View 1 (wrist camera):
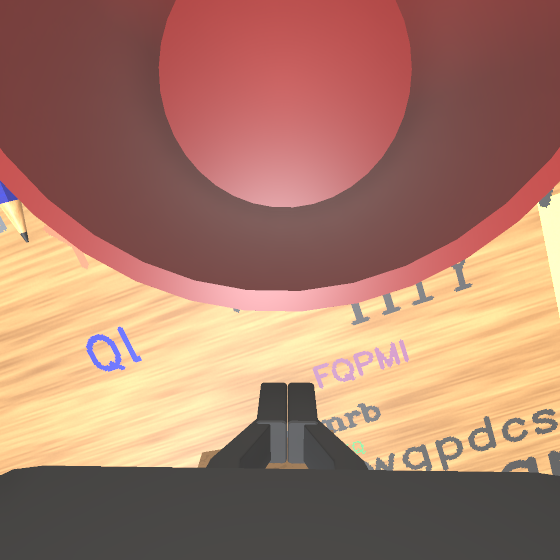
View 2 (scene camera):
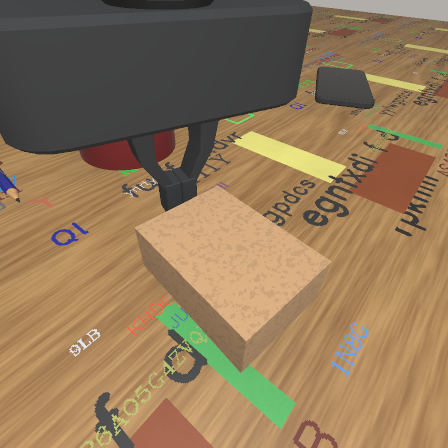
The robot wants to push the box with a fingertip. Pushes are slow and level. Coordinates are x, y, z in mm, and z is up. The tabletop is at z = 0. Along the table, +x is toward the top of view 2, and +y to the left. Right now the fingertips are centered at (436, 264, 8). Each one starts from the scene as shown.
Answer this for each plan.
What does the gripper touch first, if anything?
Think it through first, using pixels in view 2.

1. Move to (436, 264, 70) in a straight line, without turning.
Path of the gripper's tip: (179, 206) to (170, 120)
Height above the table: 8 mm to 70 mm
Nothing is in the way.
Answer: Nothing

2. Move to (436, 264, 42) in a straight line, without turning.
Path of the gripper's tip: (179, 206) to (175, 164)
Height above the table: 8 mm to 42 mm
Nothing is in the way.
Answer: Nothing

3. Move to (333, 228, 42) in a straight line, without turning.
Path of the gripper's tip: (179, 206) to (240, 316)
Height above the table: 8 mm to 42 mm
After 15 mm, a finger hits the box at (201, 194).
Answer: The box

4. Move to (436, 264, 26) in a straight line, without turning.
Path of the gripper's tip: (179, 206) to (177, 185)
Height above the table: 8 mm to 26 mm
Nothing is in the way.
Answer: Nothing
